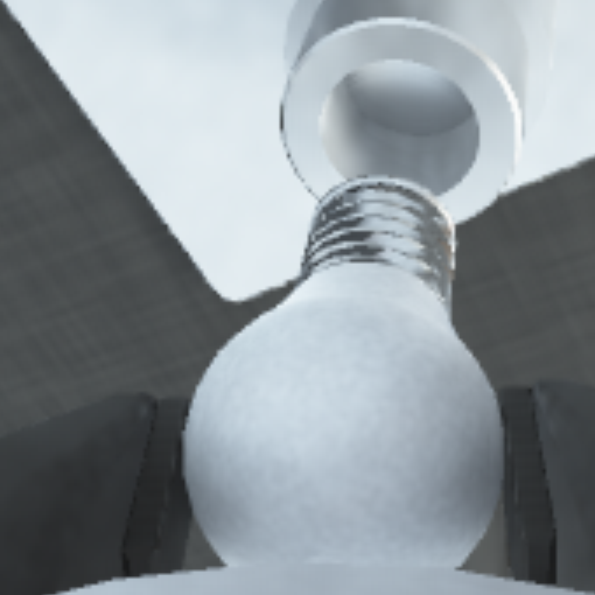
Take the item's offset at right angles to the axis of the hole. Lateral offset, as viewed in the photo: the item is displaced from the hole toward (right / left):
Right
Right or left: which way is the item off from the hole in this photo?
It's off to the right.
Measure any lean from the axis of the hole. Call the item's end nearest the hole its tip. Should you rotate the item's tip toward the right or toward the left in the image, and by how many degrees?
Toward the right, 2°
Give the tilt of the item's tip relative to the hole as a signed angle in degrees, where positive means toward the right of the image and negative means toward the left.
-2°
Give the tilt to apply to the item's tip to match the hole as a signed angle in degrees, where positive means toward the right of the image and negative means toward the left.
+2°
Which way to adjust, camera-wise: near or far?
Near.
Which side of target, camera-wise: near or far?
Far.
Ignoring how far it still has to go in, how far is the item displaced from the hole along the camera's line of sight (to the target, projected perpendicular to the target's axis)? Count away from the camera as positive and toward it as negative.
+3.2 mm
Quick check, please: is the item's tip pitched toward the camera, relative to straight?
Yes
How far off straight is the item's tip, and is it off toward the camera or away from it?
2°, toward the camera
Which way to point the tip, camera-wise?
Away from the camera.
